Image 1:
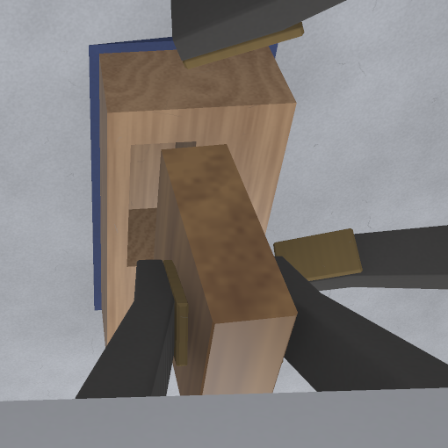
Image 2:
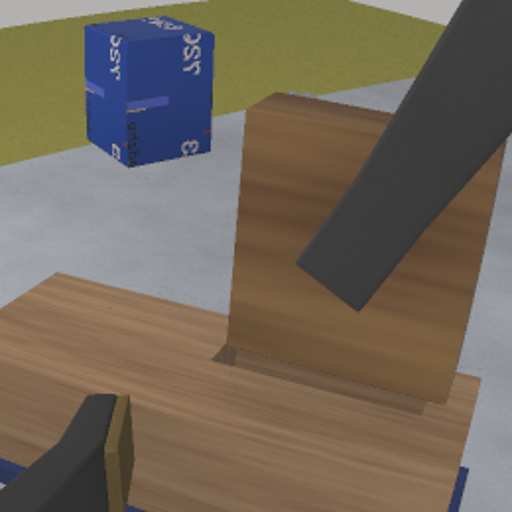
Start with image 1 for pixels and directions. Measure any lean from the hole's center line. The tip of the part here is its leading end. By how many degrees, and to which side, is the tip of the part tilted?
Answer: 3° to the left

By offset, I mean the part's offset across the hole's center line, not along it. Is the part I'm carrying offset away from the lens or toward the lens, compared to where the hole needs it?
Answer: It's offset toward the lens.

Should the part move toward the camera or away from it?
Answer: away

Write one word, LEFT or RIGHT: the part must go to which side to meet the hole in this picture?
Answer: LEFT
